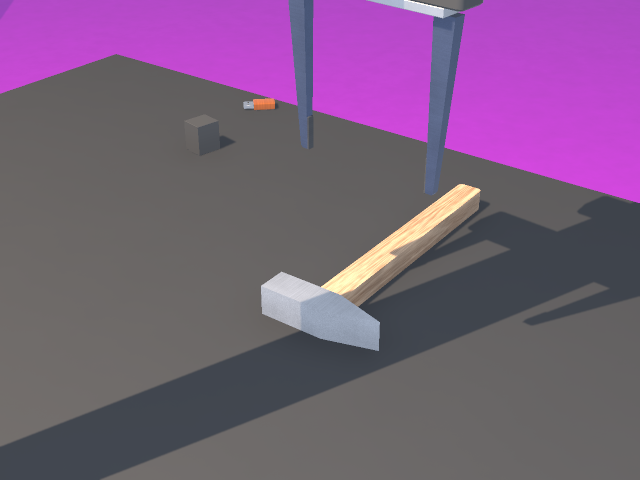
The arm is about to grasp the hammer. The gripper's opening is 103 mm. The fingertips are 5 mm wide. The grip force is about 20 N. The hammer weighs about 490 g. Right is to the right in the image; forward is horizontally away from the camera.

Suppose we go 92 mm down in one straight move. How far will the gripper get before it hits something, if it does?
All the way
